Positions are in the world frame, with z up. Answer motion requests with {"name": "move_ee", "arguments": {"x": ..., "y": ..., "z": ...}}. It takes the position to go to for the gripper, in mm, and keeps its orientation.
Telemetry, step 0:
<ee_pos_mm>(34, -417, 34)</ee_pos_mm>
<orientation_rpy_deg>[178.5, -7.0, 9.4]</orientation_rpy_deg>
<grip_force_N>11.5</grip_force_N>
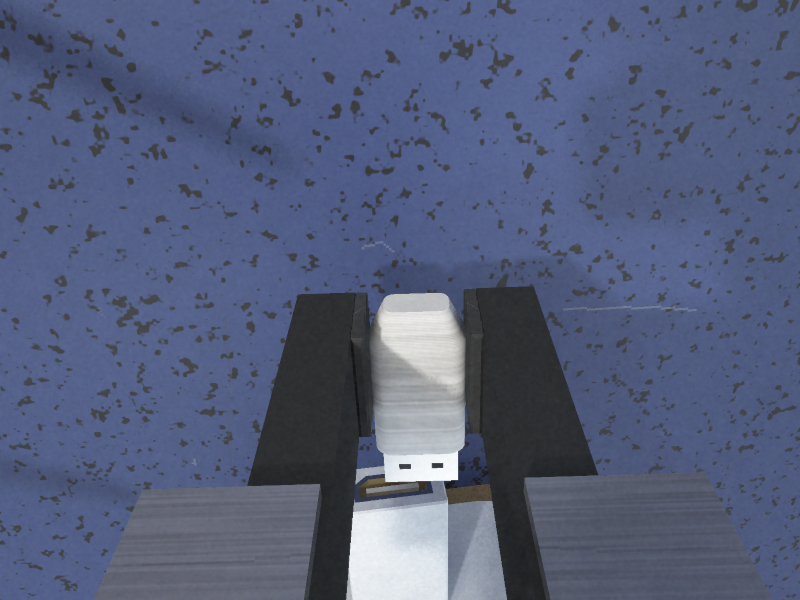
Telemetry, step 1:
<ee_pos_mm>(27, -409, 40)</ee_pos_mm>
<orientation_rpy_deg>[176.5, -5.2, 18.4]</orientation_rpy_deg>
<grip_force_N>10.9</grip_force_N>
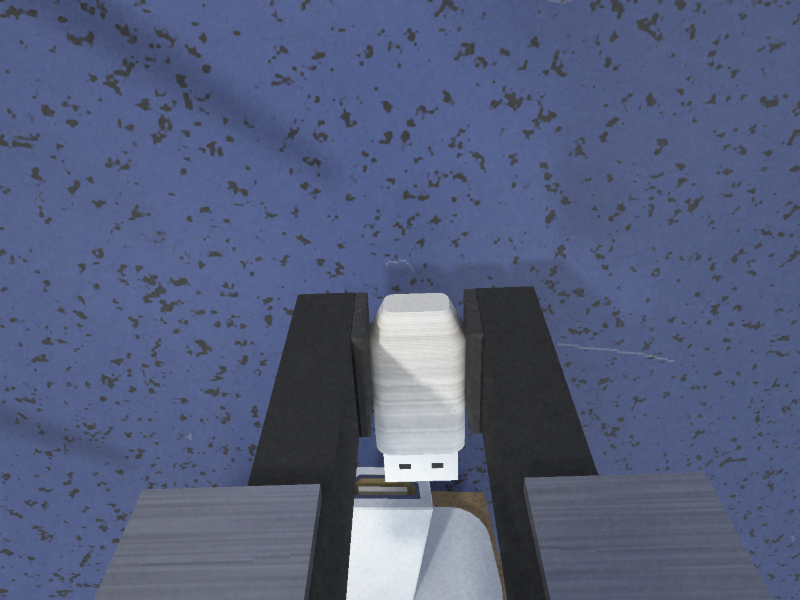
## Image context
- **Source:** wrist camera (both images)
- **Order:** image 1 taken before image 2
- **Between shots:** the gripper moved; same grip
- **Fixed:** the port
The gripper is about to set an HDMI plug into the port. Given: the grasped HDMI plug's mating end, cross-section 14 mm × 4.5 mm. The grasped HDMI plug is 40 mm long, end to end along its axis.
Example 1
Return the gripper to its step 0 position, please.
{"name": "move_ee", "arguments": {"x": 34, "y": -417, "z": 34}}
